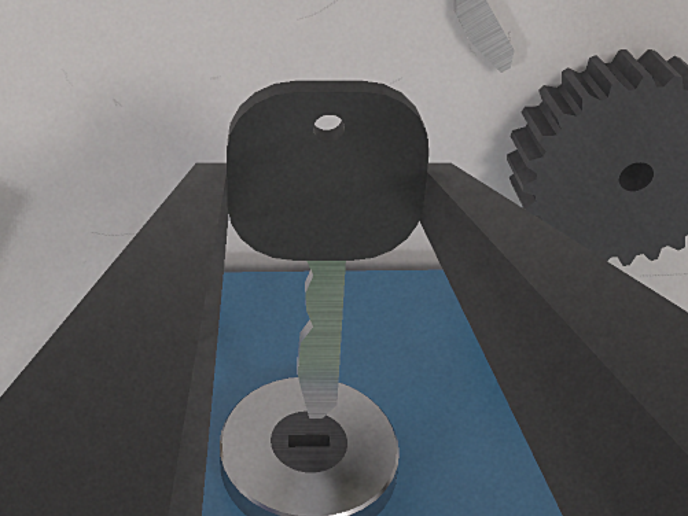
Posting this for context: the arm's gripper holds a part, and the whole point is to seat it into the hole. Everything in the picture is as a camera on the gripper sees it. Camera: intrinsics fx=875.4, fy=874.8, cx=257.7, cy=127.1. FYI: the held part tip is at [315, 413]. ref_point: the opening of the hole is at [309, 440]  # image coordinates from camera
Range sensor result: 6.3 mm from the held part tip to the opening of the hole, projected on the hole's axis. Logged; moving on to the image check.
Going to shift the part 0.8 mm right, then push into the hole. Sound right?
No. That move goes the wrong way. Move the part 0.8 mm left. Then slide it straight in.

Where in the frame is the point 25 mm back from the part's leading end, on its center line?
[320, 289]

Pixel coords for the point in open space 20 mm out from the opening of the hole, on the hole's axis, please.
[312, 348]

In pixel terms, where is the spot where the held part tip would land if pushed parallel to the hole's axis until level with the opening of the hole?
[314, 440]

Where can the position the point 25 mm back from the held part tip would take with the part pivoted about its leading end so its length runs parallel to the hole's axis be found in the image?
[320, 289]

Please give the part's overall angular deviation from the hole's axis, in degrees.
0
